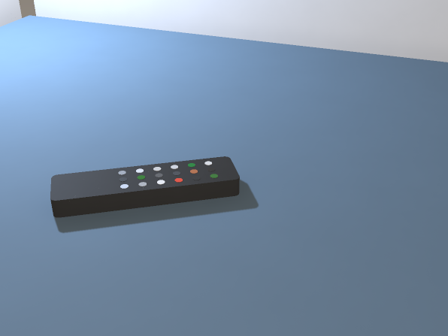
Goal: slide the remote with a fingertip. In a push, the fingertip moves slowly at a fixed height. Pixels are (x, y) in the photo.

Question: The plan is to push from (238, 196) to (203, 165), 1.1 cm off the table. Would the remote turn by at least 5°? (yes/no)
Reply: yes
